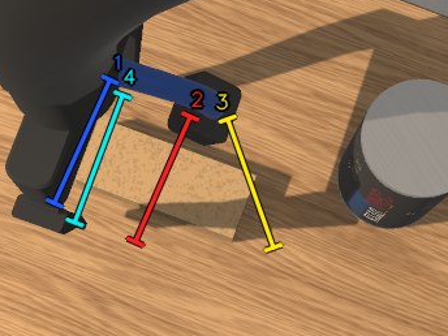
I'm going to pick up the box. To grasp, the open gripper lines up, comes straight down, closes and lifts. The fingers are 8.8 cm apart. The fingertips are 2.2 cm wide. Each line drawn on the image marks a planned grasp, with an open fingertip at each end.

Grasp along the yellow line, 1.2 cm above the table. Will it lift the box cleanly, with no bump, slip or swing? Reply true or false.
false
